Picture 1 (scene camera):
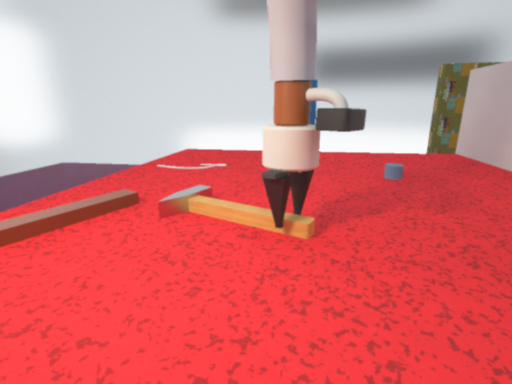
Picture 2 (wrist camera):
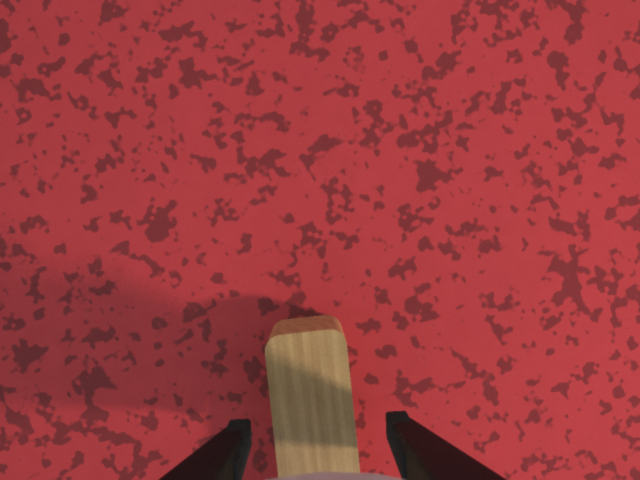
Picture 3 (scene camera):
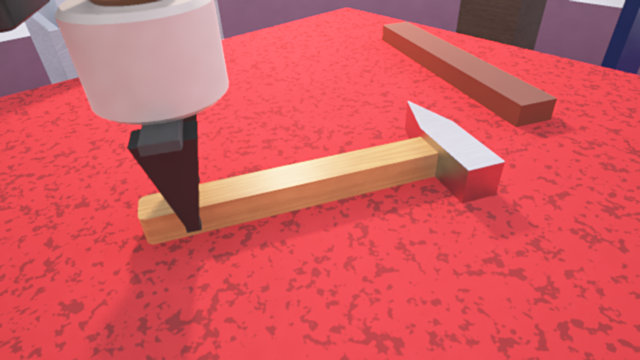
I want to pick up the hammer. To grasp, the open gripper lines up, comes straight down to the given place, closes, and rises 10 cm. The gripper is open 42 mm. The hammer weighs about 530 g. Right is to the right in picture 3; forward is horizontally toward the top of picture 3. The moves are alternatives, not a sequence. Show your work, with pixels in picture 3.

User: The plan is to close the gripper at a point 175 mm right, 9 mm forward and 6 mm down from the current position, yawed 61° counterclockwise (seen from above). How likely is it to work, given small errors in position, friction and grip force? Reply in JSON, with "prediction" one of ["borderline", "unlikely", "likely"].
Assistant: Open fingertips: [431, 190] and [498, 198]
Their height above the table: 8 mm
Way in: clear.
The fingers overlap it by 19 mm from their tips.
They meet a corner or a slope.
That's too steep for friction to hold.
Answer: {"prediction": "unlikely"}

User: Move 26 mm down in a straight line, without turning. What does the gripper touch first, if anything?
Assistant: Path of the gripper's tip: [194, 203] to [202, 233]
Height above the table: 14 mm to -12 mm
After 14 mm, a finger hits the table at [193, 243].
Answer: The table

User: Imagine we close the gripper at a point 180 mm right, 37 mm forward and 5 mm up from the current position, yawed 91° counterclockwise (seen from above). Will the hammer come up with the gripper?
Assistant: Open fingertips: [434, 161] and [489, 151]
Their height above the table: 19 mm
Way in: clear.
The fingers overlap it by 8 mm from their tips.
Width at the pads: 26 mm
Once gripped, the pads press on it head-on.
Weight: about 530 g
Center of mass: [431, 155], 21 mm horizontally from the middle of where it's gripped
The pads can hold that.
Answer: Yes

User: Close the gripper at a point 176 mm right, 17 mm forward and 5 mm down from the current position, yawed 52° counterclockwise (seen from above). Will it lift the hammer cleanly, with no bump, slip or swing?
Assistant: Open fingertips: [431, 178] and [496, 191]
Their height above the table: 9 mm
Way in: clear.
The fingers overlap it by 18 mm from their tips.
They meet a corner or a slope.
That's too steep for friction to hold.
Answer: No.

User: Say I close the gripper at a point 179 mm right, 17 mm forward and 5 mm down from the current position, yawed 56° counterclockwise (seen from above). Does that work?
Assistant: Open fingertips: [434, 179] and [500, 190]
Their height above the table: 9 mm
Way in: clear.
The fingers overlap it by 18 mm from their tips.
They meet a corner or a slope.
That's too steep for friction to hold.
Answer: No

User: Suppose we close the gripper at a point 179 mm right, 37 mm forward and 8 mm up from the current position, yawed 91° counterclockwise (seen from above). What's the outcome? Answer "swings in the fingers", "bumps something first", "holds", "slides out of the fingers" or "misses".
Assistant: Open fingertips: [435, 158] and [489, 148]
Their height above the table: 22 mm
Way in: clear.
The fingers overlap it by 5 mm from their tips.
Width at the pads: 27 mm
Once gripped, the pads press on it head-on.
Weight: about 530 g
Center of mass: [431, 155], 21 mm horizontally from the middle of where it's gripped
The pads can hold that.
Answer: holds
